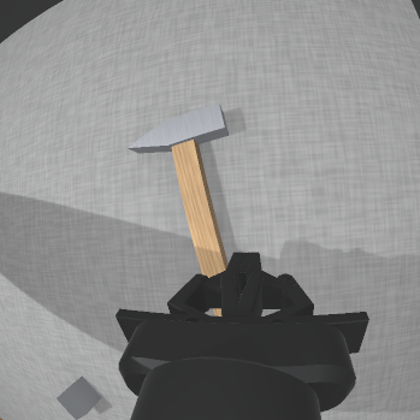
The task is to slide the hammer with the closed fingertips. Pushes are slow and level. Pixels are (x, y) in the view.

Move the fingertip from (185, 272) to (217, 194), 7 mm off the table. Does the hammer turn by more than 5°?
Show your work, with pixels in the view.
In the view, it goes mostly up.
The center of mass is at (187, 142).
The push's line passes right of the center of mass.
Pushing up, right of the center of mass, turns it counterclockwise.
Answer: Yes
